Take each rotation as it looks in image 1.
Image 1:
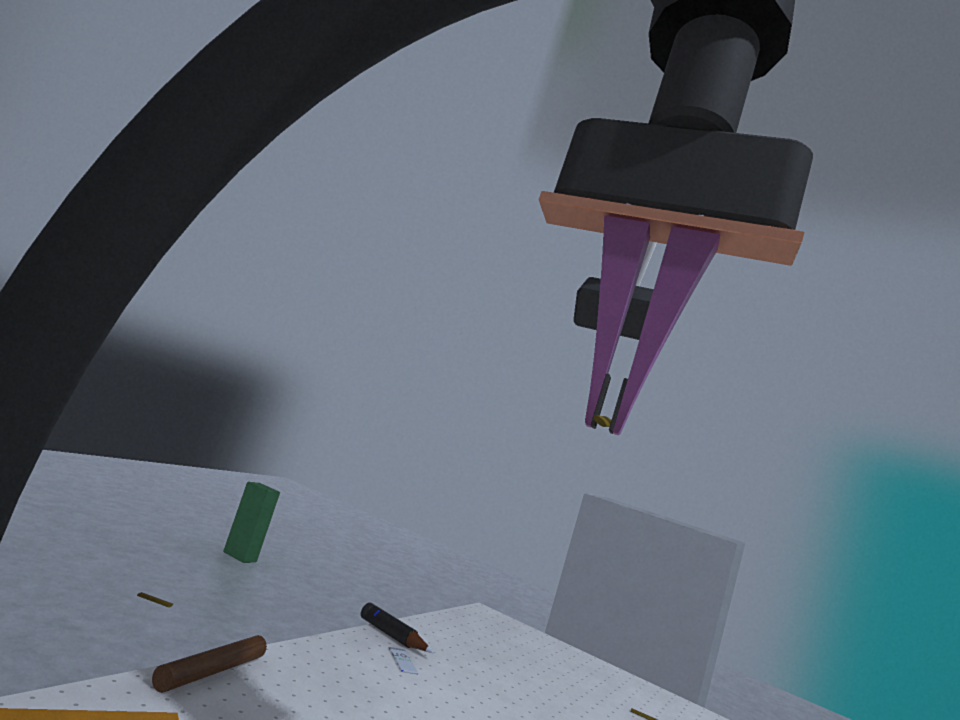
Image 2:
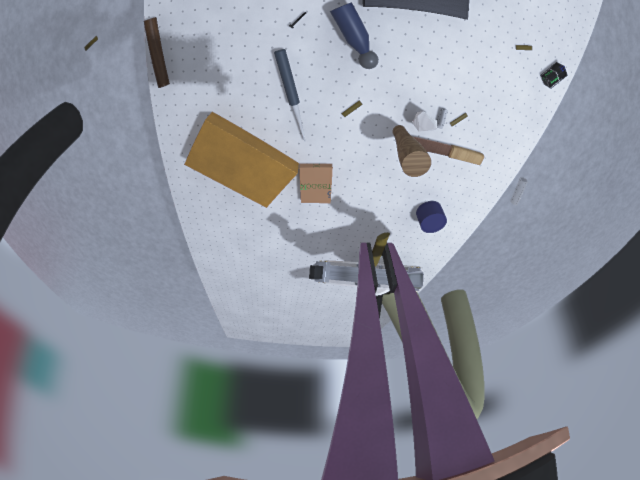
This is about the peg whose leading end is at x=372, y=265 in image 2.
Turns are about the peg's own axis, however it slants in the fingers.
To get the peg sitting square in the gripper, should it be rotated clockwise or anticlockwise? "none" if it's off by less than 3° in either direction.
Anticlockwise
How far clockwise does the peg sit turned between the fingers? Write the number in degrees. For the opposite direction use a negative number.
27
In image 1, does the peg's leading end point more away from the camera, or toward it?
Toward
